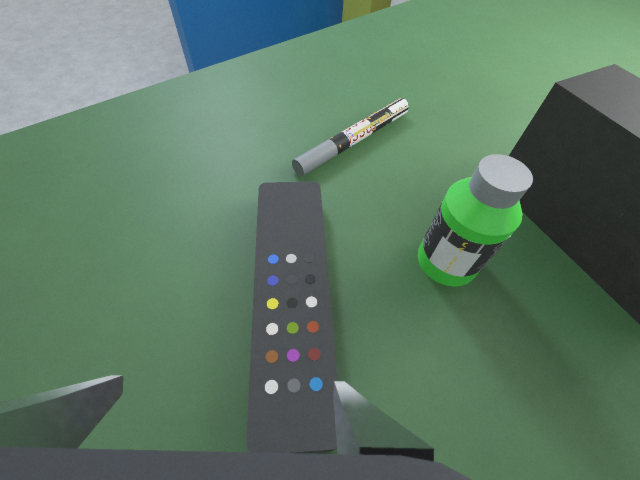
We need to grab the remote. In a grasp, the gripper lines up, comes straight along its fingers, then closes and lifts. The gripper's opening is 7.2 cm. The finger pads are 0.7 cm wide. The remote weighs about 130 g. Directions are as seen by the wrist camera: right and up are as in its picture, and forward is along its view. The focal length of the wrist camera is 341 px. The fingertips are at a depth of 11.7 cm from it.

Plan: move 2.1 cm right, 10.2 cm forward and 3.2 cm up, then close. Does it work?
No

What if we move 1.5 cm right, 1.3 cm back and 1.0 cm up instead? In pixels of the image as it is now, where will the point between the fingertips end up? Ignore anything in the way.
(268, 371)

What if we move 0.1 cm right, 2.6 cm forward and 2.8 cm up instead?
(248, 293)

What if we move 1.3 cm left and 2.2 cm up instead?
(192, 323)

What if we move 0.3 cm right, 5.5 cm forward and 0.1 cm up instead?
(263, 337)
